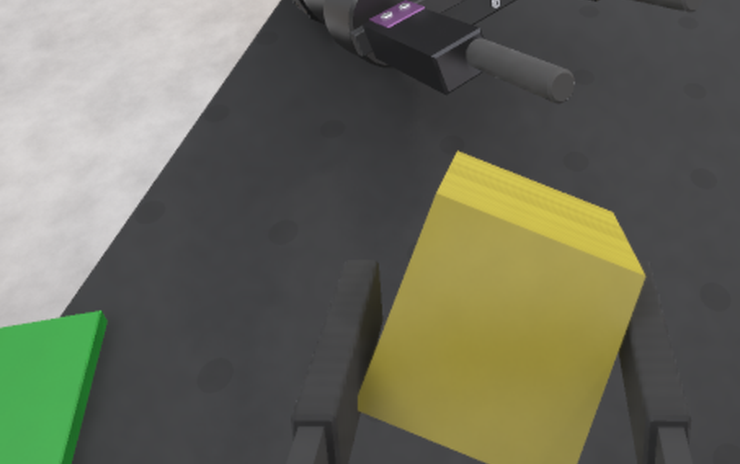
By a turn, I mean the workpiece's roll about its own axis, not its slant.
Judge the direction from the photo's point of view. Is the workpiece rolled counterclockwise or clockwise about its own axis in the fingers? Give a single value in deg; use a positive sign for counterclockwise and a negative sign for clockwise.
-21
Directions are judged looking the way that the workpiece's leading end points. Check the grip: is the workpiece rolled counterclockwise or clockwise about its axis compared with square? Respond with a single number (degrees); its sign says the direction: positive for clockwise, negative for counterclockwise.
21
